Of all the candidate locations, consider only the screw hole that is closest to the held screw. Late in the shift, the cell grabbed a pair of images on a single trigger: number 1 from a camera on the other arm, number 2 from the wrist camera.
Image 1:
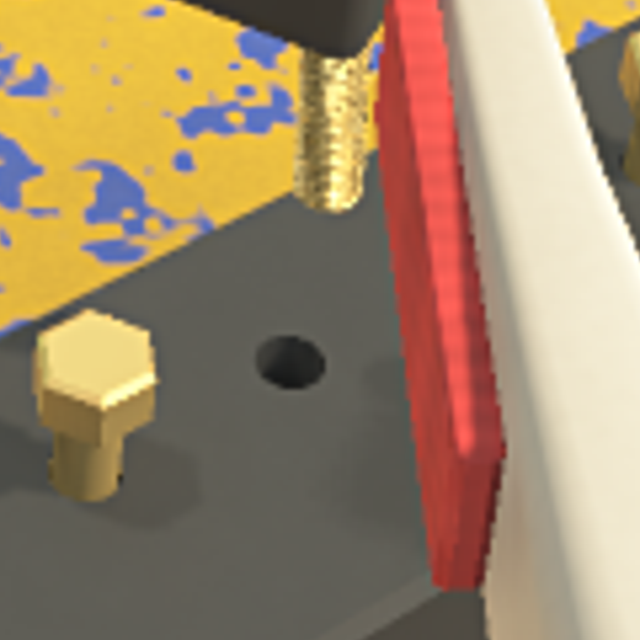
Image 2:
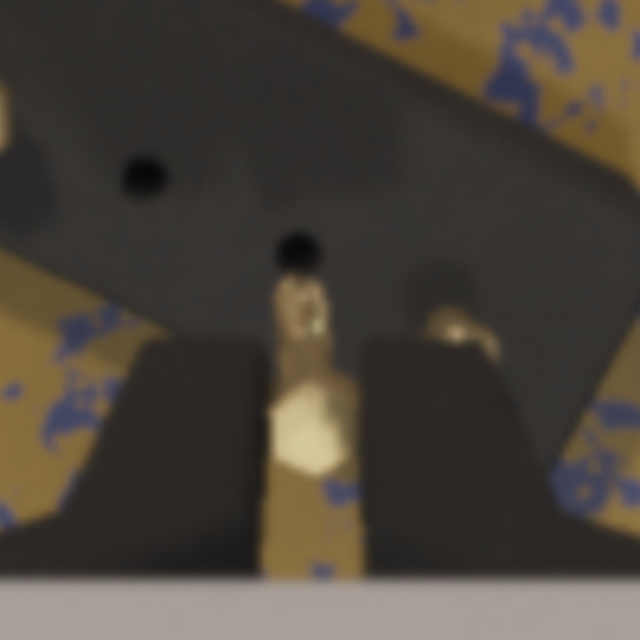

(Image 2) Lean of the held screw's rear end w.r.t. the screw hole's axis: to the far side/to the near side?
far side
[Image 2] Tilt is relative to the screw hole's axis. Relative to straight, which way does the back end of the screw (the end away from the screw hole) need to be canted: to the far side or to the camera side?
Camera side
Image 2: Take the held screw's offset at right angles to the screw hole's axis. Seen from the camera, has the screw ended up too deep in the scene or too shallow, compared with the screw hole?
Too shallow
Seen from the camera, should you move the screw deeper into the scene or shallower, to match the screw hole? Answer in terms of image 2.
Deeper
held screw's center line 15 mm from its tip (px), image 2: [307, 373]
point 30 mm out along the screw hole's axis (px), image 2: [293, 367]
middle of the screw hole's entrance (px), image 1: [289, 362]
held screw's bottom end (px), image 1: [327, 187]
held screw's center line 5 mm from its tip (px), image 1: [331, 125]
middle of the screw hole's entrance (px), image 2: [298, 255]
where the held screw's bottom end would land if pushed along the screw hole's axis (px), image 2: [301, 248]
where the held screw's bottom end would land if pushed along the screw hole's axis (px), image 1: [297, 368]
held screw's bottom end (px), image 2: [299, 300]
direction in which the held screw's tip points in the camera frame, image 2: [-0.05, -0.20, 0.98]
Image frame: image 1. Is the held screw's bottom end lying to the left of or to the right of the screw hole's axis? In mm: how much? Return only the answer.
right, 1 mm
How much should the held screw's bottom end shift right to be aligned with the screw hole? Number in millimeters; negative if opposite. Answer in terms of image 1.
-1
